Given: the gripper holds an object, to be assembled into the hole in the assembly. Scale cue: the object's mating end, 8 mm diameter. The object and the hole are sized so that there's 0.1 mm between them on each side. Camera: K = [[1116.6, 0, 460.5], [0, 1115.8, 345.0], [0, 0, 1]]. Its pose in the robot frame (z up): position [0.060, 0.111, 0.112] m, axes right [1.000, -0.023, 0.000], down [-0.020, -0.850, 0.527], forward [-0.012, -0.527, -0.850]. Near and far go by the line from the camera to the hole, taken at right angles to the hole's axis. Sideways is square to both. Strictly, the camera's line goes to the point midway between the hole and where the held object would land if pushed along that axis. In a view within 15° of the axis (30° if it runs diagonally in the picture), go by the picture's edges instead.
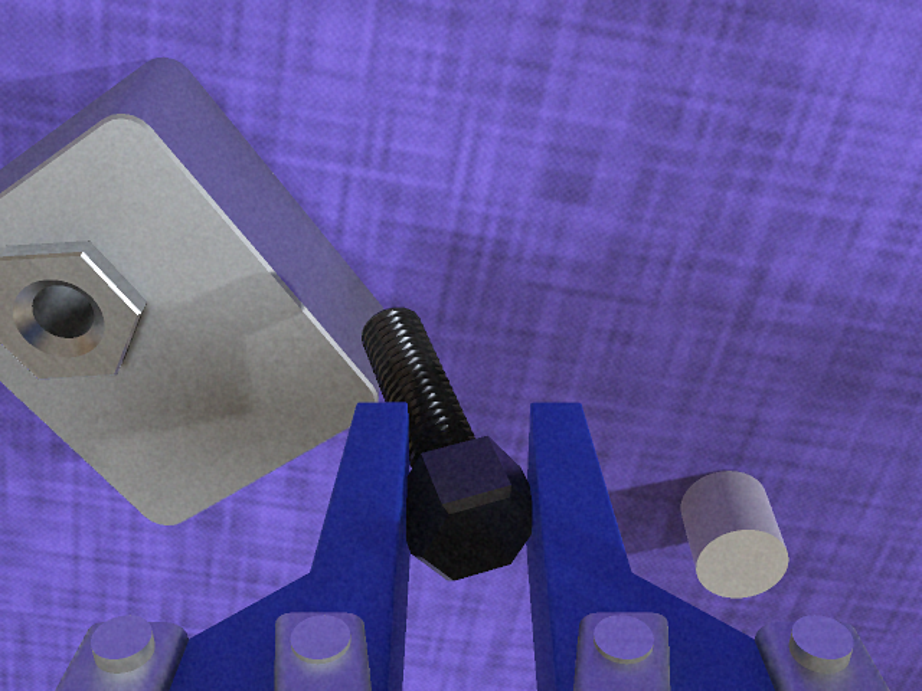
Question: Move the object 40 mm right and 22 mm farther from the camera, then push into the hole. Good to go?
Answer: No. That move goes the wrong way. Tilt the object's back end 20 degrees left, pivoting on its tip. Shift the object 40 mm left and 22 mm farther from the camera. Then push it straight in.
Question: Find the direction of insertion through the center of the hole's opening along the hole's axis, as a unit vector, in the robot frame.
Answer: [0.00, 0.00, -1.00]
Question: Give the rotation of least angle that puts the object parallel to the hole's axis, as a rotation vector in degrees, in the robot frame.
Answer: [-10, -18, 0]
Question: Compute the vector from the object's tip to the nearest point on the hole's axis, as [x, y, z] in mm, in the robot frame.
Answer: [-45.3, -3.7, 0.0]
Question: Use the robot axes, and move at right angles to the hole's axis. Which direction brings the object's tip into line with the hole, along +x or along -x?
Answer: -x
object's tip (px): [391, 330]
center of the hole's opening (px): [58, 319]
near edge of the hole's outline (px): [65, 294]
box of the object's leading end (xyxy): [360, 306, 420, 354]
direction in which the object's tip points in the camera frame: [-0.31, -0.63, 0.71]
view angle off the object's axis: 42 degrees
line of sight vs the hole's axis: 36 degrees
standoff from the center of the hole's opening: 11 mm
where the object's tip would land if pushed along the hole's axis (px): [395, 288]
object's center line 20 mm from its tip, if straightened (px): [381, 426]
